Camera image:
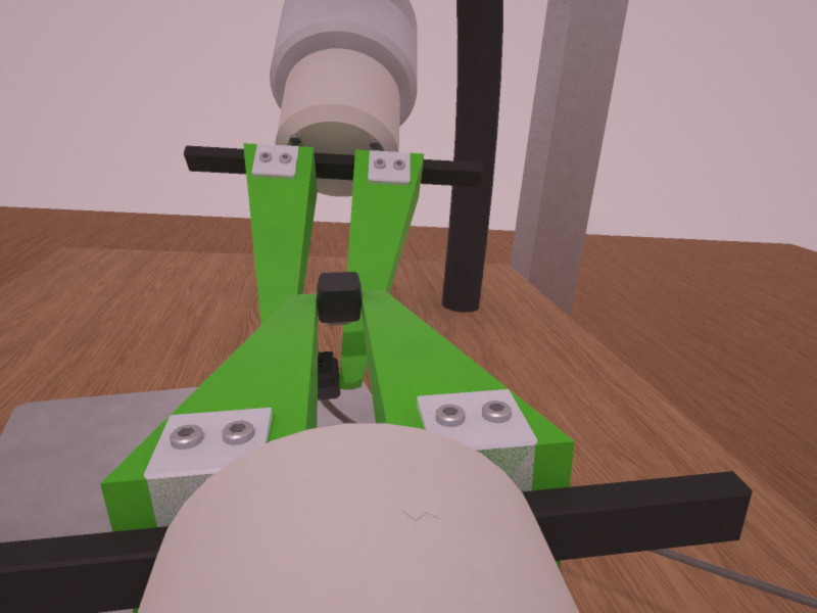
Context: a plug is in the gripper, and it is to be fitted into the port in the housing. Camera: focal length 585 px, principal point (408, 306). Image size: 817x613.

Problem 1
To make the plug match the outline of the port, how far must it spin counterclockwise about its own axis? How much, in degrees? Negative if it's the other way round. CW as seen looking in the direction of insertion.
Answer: 0
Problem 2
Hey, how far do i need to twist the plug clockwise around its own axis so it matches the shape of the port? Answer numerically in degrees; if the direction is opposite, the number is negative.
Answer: 0
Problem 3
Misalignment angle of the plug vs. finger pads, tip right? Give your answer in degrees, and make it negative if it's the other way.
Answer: -2
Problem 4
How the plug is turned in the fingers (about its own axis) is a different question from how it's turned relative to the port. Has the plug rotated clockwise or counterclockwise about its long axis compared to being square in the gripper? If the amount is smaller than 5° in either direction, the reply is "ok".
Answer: ok
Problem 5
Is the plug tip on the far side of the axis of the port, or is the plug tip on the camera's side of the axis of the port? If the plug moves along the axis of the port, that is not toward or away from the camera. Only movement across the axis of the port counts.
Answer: far side
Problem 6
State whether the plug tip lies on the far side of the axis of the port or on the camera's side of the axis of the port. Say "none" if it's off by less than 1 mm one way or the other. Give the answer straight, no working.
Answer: far side
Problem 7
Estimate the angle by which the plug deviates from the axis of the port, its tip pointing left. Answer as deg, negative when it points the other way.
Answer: +2
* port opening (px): (312, 363)
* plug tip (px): (339, 322)
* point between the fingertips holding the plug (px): (339, 300)
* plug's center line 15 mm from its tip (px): (339, 301)
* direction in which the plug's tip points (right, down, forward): [-0.11, 0.45, 0.89]
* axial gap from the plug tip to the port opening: 3.5 mm
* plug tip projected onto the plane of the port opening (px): (339, 326)
